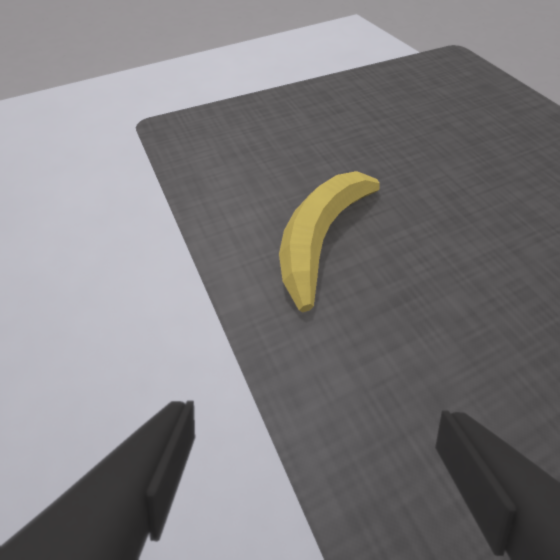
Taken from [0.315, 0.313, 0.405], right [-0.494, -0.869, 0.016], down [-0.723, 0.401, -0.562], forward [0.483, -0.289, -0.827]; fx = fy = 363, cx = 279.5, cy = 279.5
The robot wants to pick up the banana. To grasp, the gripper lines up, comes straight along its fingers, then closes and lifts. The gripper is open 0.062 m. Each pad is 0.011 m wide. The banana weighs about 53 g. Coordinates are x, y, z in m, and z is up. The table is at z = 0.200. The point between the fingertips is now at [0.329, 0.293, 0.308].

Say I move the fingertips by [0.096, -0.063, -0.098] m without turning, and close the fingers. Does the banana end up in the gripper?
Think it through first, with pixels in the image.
Open fingertips: [255, 273] and [350, 277]
Their height above the table: 0.010 m
Way in: clear.
The fingers overlap it by 0.014 m from their tips.
Width at the pads: 0.022 m
Once gripped, the pads press on it about 5° from head-on.
Weight: about 53 g
Center of mass: [320, 221]
The pads can hold that.
Answer: Yes.
